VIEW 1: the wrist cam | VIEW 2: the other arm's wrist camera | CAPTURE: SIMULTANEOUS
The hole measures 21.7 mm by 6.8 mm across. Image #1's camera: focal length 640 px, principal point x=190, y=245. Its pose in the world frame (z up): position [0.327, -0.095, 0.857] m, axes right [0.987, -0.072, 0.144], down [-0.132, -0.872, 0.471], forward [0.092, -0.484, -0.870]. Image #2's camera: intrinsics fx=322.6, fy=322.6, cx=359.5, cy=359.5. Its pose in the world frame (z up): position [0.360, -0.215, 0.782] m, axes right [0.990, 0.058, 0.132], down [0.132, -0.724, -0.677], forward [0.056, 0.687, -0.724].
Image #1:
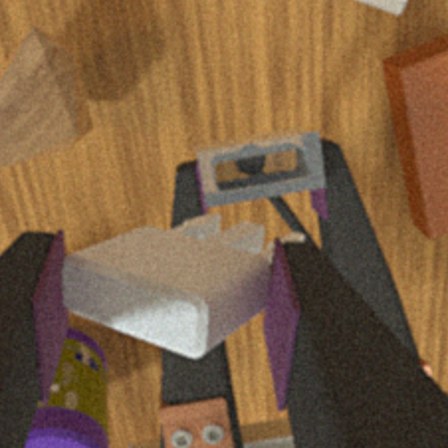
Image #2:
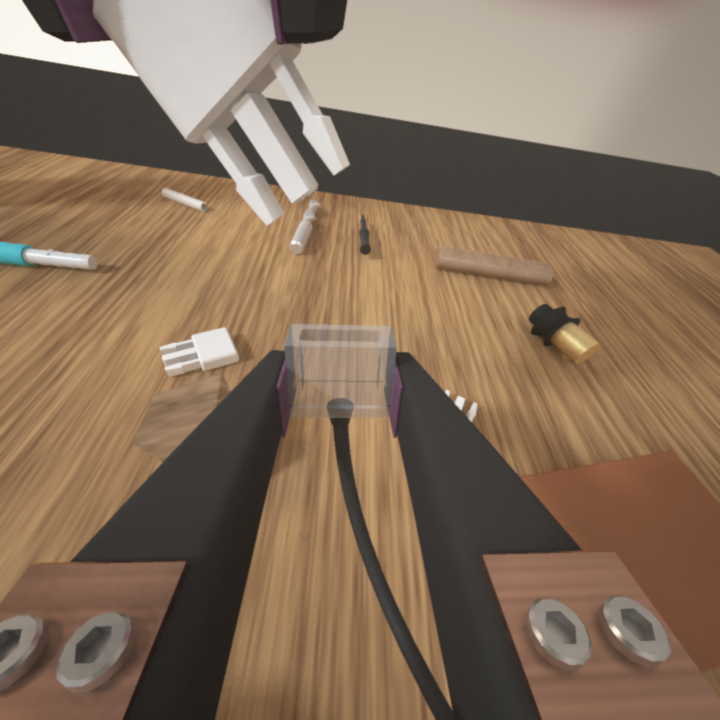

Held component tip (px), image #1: x=254, y=238
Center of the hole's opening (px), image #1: x=262, y=169
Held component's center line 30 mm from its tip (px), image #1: x=157, y=289
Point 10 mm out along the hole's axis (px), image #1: x=268, y=175
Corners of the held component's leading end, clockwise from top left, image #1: x=211, y=212, x=304, y=234, x=300, y=266, x=209, y=242
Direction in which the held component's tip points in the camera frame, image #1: [0.55, -0.25, 0.80]
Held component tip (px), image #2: x=306, y=196
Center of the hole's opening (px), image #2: x=341, y=335
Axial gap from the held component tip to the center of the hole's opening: 33.3 mm
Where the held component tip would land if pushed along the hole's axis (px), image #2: x=312, y=348
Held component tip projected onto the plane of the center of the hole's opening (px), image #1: x=237, y=207
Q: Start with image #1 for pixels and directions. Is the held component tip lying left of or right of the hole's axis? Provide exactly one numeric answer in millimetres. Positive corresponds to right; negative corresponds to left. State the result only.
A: -5.5
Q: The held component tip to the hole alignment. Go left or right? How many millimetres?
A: Right, 5.5 mm
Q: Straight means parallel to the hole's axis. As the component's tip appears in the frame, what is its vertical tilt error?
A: Tip tilted up
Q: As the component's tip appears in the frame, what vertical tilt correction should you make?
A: Tip tilted down
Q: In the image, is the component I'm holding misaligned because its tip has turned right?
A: Yes
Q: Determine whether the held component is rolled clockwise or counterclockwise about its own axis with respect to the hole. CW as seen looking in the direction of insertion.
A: Clockwise
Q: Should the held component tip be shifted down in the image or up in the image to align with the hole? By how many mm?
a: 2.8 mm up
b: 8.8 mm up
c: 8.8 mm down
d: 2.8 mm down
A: b
